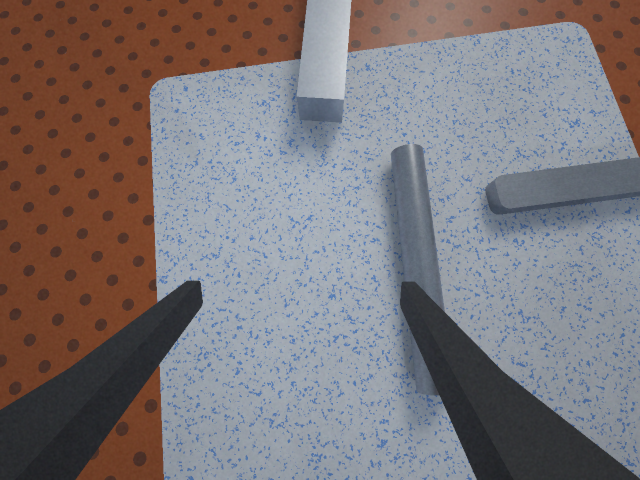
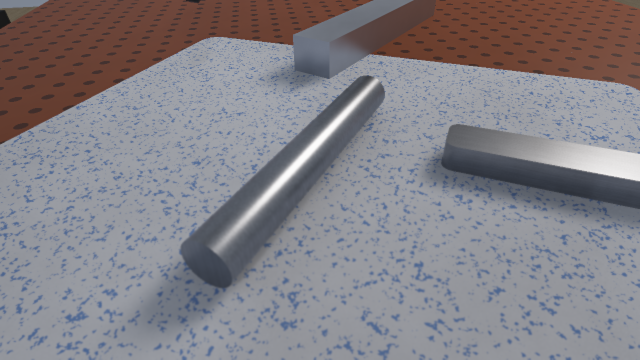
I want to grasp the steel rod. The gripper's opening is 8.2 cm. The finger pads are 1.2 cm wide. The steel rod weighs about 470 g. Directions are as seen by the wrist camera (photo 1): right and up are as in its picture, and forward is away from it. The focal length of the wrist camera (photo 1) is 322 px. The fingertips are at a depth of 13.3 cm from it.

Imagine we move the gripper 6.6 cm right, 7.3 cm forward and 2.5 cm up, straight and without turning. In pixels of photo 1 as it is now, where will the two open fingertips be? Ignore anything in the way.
(347, 235) and (476, 235)

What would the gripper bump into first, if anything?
Nothing

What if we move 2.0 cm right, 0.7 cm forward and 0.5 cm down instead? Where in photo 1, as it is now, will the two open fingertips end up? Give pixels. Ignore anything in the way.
(252, 299) and (441, 300)

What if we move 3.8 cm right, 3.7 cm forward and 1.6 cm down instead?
(299, 310) and (455, 311)
